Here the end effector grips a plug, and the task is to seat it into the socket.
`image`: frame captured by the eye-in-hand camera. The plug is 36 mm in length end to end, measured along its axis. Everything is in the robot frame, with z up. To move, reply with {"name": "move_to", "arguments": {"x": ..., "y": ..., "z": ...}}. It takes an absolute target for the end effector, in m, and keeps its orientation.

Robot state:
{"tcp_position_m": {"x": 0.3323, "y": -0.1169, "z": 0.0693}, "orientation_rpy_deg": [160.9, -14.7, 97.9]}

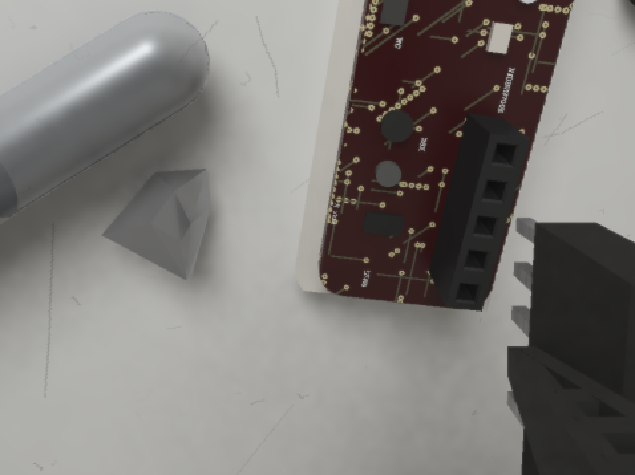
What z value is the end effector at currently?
0.0693
